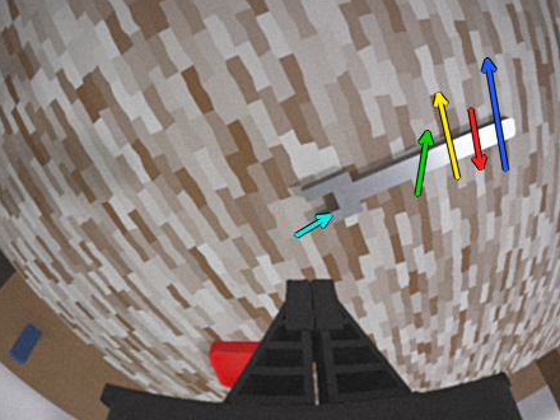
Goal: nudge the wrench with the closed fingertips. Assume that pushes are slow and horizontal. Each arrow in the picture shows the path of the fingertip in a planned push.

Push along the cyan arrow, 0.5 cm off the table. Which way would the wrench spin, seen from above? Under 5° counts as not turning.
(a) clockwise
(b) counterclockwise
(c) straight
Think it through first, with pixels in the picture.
The push goes from (297, 235) to (329, 216).
In the picture, it goes mostly right.
The center of mass is at (413, 164).
The push's line passes through the center of mass.
Pushing right, through the center of mass, slides it with almost no turn.
Answer: c
